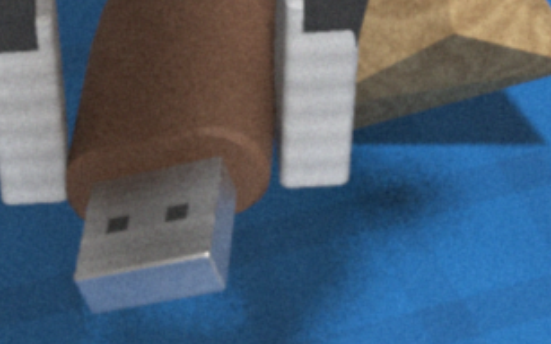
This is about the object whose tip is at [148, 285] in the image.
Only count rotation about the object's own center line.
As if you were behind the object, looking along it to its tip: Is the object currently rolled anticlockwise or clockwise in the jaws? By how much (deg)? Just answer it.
clockwise, 18 degrees
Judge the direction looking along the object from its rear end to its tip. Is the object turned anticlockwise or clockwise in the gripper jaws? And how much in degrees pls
clockwise, 18 degrees
